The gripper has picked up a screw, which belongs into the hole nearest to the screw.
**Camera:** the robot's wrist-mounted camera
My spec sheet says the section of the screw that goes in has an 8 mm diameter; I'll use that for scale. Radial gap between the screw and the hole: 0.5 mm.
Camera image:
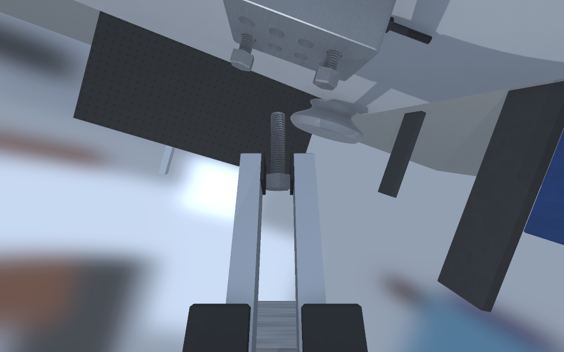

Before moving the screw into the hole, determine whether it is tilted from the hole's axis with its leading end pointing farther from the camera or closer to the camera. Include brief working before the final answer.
If it were straight, the screw would be seen about 81° from end-on
It's seen about 67° from end-on
Its back end leans 81 - 67 = 14° closer to the camera, so its leading end points farther from the camera
So: Farther

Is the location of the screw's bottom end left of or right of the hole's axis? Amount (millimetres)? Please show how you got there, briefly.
Leading end at [278, 114], hole at [305, 43]
Gap along the axis ≈ 41.0 mm
Pushed straight in, it lands at [300, 40]
Its miss has a component of 5.5 px left
Scale that way ≈ 1.86 px/mm
Offset = 5.5 / 1.86 = 3.0 mm
So: 3.0 mm left

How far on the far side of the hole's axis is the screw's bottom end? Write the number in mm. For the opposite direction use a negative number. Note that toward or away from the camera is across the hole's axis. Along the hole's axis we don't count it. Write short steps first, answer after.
Leading end at [278, 114], hole at [305, 43]
Gap along the axis ≈ 41.0 mm
Pushed straight in, it lands at [300, 40]
Its miss has a component of 1.1 px closer to the camera
Scale that way ≈ 0.86 px/mm
Offset = 1.1 / 0.86 = 1.3 mm
So: -1.3

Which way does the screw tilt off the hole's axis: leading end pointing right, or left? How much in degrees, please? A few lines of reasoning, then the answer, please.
Leading end at [278, 114]
30 mm back along its center line: [277, 168]
If it were straight, that would be at [261, 166]
The difference has a component of 15.5 px right
At about 1.84 px/mm, that's 15.5 / 1.84 = 8.4 mm
Its back end leans asin(8.4 / 30) = 16° that way, so its leading end points left
So: 16° left
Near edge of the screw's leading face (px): [278, 111]
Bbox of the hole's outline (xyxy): [297, 39, 313, 48]
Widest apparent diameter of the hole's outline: 16 px
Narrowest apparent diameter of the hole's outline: 8 px
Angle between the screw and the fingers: 21°
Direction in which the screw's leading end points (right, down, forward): [0.00, -0.99, 0.15]
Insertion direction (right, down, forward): [0.30, -0.95, -0.07]
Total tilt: 22°
